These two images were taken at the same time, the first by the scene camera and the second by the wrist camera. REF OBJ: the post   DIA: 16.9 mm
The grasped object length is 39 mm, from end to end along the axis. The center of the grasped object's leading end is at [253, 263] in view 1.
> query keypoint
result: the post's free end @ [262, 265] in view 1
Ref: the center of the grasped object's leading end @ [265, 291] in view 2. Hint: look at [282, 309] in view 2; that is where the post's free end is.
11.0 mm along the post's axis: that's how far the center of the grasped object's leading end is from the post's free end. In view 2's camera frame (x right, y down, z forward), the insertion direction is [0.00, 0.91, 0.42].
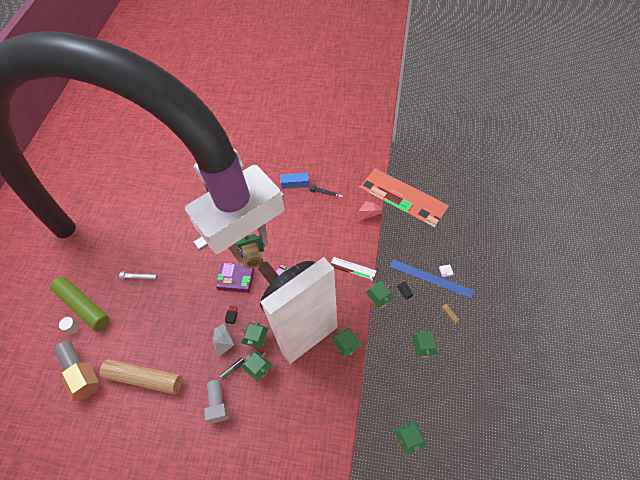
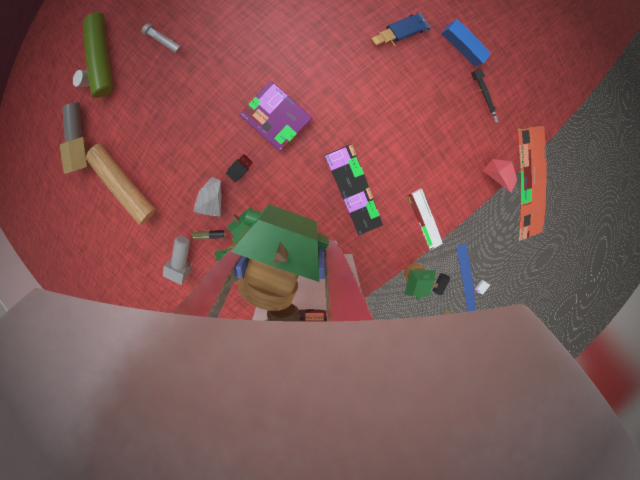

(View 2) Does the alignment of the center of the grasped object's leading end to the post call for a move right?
Yes
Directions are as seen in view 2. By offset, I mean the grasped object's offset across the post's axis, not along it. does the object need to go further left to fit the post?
no
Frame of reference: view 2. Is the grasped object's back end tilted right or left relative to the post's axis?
Right
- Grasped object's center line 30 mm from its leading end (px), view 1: [249, 245]
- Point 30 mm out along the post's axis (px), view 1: [250, 250]
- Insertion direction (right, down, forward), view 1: [0.61, 0.67, -0.43]
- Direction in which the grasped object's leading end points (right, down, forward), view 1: [0.28, 0.80, -0.53]
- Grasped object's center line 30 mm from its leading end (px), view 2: [283, 239]
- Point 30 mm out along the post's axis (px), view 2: [277, 258]
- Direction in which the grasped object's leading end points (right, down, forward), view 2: [-0.37, 0.86, 0.36]
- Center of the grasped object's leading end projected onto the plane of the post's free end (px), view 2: [267, 308]
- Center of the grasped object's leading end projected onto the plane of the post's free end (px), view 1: [257, 268]
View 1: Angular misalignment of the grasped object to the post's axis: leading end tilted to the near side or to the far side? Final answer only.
Near side
